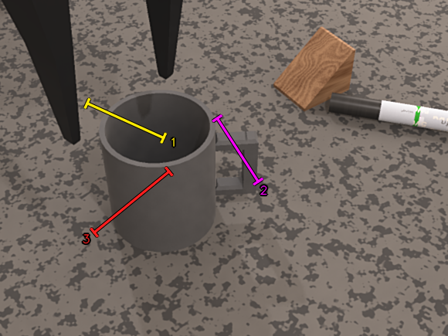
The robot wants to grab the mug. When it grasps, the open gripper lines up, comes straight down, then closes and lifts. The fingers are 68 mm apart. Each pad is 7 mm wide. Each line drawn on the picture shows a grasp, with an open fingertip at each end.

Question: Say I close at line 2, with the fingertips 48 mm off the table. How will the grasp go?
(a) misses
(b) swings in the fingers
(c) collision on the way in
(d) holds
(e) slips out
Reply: d
